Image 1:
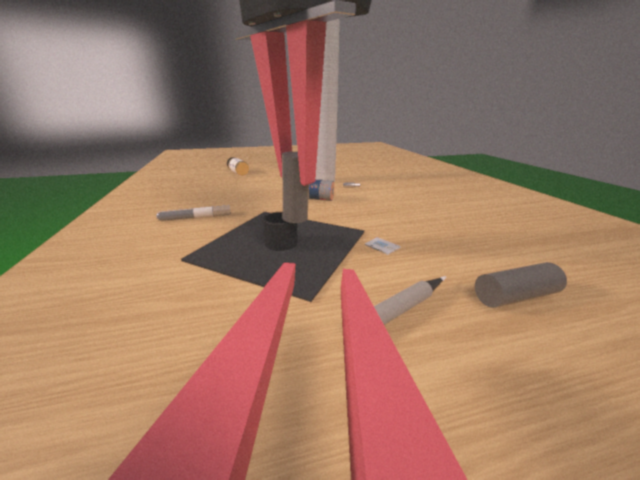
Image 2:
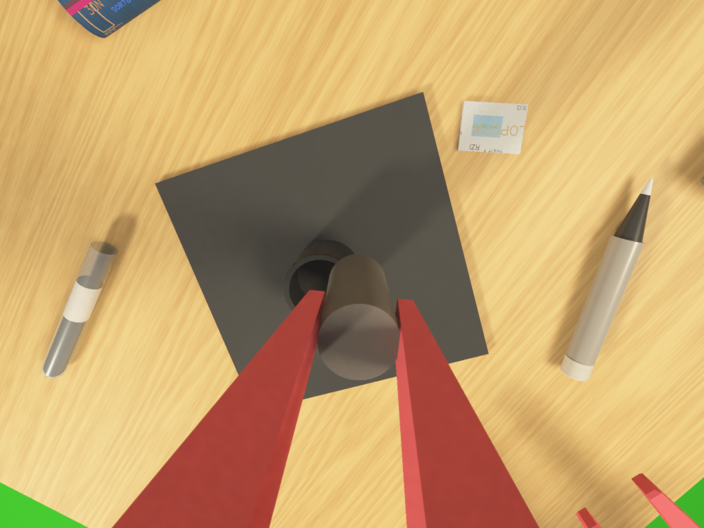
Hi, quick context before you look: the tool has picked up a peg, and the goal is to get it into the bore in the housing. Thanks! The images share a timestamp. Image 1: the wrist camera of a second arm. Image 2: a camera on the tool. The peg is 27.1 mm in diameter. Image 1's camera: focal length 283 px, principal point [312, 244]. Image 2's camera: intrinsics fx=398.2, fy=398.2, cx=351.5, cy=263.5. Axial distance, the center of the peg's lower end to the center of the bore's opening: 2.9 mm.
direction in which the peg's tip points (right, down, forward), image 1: [-0.05, 0.87, 0.49]
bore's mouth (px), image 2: [320, 290]

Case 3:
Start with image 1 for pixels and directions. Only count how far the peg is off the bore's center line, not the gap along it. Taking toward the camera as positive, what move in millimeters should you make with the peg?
-9.6 mm

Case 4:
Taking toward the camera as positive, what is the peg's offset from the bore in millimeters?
9.6 mm
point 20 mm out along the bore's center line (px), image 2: [315, 306]
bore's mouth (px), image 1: [279, 217]
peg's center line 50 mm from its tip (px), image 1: [296, 170]
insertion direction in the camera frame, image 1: [0.00, 0.89, 0.46]

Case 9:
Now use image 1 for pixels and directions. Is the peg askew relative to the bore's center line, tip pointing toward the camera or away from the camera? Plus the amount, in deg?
away, 2 degrees

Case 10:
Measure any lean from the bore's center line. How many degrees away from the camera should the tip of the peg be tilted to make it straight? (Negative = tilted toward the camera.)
-2°
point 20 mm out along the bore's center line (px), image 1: [278, 199]
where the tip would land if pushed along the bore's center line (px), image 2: [357, 279]
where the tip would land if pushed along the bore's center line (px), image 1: [295, 220]

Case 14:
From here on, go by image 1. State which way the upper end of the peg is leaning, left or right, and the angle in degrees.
Right, 3 degrees
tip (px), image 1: [295, 217]
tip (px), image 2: [357, 281]
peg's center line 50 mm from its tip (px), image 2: [358, 323]

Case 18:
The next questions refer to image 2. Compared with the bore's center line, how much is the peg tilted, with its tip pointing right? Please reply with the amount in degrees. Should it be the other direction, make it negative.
-3

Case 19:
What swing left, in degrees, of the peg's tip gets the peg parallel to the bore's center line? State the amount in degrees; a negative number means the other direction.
-3
